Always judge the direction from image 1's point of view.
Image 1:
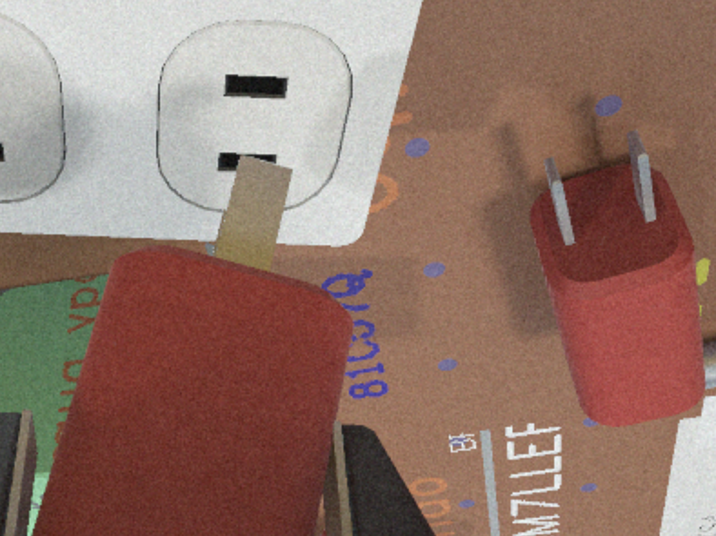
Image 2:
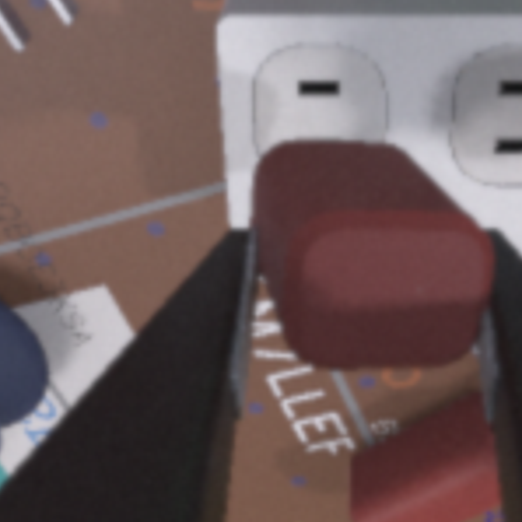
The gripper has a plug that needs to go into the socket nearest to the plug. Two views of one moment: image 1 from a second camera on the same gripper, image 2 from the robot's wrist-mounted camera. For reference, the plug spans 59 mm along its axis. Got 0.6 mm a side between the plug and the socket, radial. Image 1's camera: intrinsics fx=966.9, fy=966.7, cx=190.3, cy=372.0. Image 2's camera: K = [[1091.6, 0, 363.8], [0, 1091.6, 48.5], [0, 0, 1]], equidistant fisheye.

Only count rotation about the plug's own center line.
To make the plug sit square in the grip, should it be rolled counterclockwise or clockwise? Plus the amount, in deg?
Counterclockwise, 5 degrees
